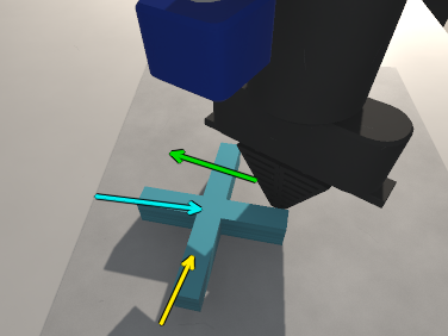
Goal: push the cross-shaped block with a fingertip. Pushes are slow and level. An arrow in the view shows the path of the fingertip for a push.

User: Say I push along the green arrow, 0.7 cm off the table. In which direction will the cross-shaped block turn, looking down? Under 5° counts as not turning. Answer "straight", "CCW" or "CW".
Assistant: CCW

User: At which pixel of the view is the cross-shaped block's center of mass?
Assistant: (212, 215)

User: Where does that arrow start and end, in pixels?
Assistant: From (255, 180) to (172, 153)
